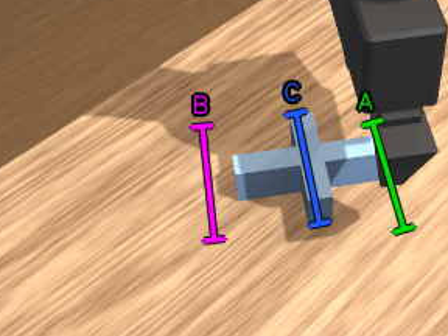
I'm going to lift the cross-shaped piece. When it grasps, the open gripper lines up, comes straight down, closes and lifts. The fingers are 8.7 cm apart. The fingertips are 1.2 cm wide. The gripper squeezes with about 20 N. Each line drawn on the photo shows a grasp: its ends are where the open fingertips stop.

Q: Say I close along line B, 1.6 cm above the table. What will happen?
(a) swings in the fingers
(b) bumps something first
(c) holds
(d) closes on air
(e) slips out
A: d
